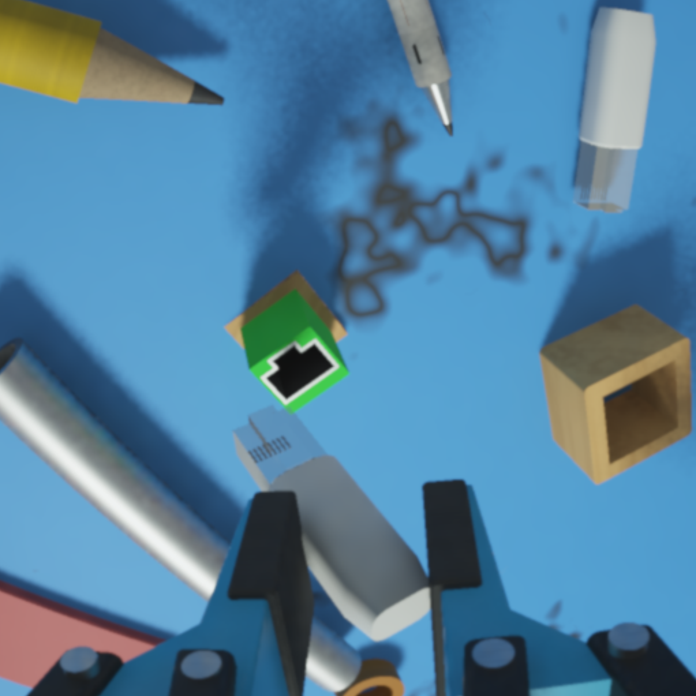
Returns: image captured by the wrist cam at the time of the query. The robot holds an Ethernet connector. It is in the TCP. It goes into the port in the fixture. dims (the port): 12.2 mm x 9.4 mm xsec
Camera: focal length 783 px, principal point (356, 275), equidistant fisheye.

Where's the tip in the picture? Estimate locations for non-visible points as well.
(262, 429)

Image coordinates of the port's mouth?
(300, 372)

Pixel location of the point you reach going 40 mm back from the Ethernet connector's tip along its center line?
(382, 588)

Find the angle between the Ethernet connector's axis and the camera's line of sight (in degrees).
50°

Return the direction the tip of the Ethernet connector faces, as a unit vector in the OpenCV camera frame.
[-0.53, -0.49, 0.69]

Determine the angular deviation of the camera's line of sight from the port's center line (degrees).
33°

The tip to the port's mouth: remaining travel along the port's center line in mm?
13.1 mm

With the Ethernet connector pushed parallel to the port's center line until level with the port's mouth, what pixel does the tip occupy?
(253, 391)

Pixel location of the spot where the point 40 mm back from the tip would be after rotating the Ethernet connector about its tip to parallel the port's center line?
(299, 587)

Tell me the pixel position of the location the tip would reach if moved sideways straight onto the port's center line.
(312, 408)

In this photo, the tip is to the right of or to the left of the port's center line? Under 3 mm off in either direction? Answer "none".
Left

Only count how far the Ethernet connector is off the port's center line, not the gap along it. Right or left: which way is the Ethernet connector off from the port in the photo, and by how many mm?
Left, 9.8 mm

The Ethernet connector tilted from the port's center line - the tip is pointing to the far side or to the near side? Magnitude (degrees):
Near side, 13°

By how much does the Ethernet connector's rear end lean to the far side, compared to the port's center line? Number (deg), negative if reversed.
13

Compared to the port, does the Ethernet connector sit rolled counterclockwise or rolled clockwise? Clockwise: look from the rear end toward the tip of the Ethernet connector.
Clockwise

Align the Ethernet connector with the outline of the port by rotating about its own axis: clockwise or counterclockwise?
Counterclockwise

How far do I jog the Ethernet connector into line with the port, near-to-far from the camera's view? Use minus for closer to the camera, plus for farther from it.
-1.6 mm

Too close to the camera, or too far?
Too far.
